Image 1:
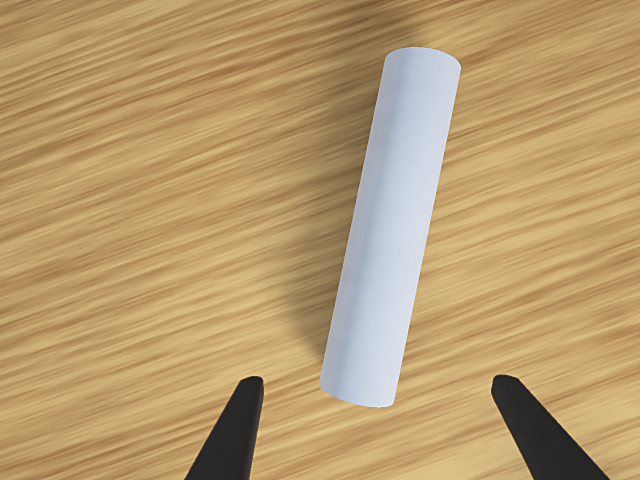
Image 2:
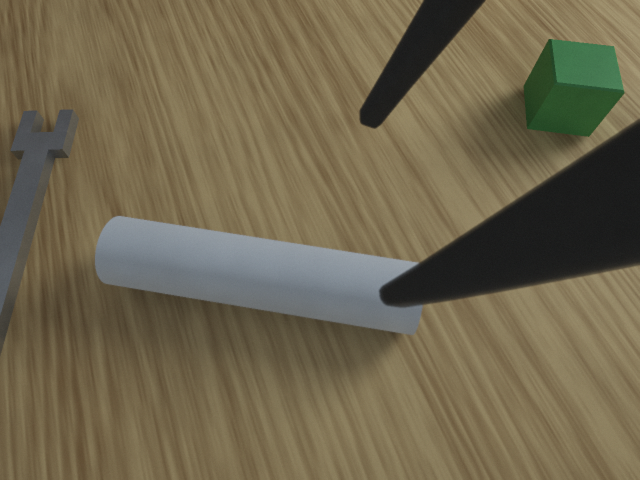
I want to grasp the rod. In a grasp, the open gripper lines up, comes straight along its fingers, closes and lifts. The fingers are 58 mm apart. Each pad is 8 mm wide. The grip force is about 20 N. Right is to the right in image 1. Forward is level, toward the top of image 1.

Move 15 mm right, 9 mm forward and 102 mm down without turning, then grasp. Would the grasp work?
Yes
